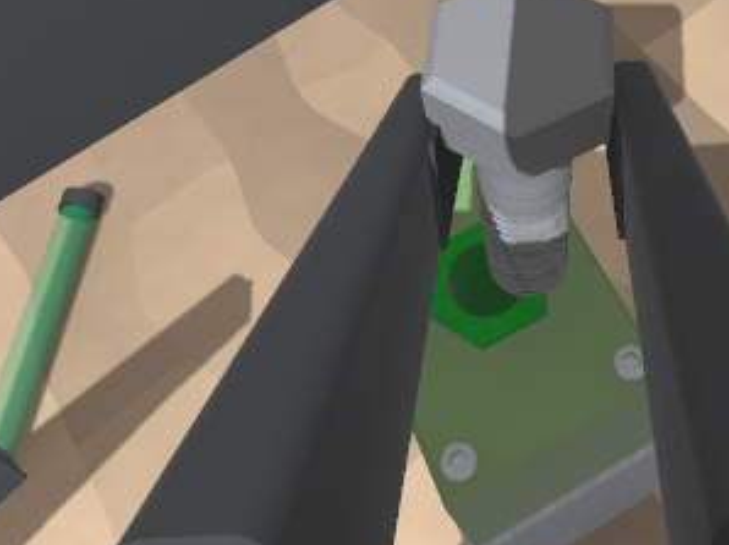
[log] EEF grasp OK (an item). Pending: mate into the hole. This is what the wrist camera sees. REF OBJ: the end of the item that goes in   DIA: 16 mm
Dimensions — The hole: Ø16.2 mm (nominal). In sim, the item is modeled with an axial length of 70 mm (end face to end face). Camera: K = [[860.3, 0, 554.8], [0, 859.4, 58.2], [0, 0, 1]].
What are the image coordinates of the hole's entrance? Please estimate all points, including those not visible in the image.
x=486, y=278

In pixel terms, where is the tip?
x=527, y=260

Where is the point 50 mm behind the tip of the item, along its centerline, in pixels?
x=522, y=122

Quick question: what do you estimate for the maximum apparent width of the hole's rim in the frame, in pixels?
80 px

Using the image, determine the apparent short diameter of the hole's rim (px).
74 px

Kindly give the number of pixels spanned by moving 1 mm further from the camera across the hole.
4.6

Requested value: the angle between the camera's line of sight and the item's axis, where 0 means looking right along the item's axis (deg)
24 degrees

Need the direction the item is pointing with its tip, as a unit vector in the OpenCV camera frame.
[-0.01, 0.60, 0.80]

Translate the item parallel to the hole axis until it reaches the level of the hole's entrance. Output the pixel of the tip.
x=530, y=276

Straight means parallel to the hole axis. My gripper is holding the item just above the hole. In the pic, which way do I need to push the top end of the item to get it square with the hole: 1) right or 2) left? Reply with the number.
2

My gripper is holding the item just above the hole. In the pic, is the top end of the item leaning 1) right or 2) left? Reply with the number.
1

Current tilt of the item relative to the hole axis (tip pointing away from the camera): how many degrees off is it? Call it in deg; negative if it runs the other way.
1
